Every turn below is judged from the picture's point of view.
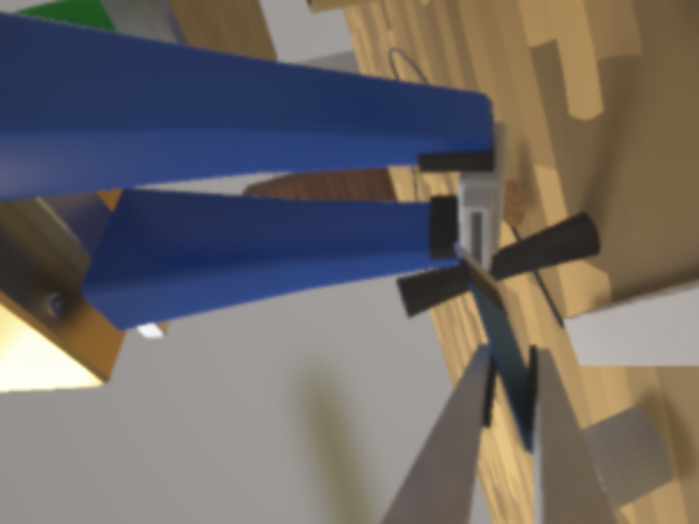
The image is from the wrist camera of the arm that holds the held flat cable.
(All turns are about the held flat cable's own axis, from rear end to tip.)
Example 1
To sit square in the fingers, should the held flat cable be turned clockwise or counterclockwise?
clockwise
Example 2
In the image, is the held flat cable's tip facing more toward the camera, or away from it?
away
